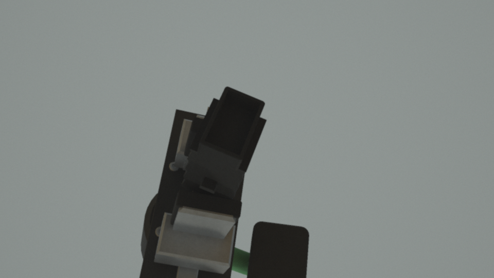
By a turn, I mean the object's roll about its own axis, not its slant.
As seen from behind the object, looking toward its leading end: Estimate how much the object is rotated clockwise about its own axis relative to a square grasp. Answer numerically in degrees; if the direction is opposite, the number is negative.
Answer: -13
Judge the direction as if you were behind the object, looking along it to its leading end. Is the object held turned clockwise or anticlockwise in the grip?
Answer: Anticlockwise
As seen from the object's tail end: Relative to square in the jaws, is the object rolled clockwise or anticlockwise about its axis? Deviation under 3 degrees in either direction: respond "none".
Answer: Anticlockwise
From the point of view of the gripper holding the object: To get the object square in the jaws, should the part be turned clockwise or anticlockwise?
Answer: Clockwise
